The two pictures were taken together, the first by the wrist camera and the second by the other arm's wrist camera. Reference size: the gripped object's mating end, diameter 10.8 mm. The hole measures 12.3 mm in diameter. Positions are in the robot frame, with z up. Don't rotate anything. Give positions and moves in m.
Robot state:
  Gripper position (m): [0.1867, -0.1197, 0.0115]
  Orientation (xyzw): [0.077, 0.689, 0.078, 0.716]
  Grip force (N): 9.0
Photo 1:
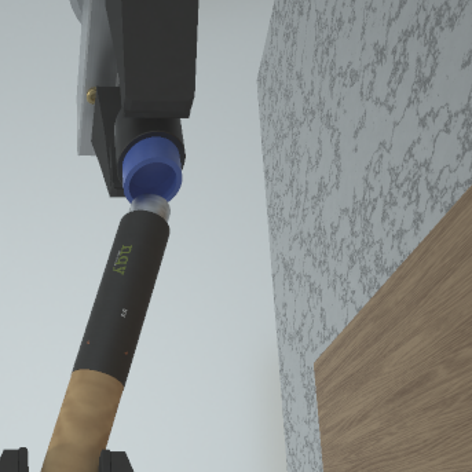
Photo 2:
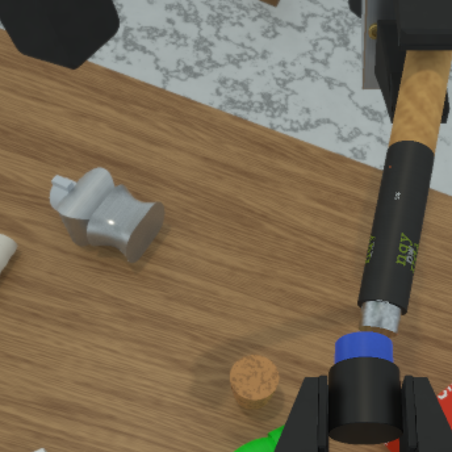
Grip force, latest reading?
9.0 N
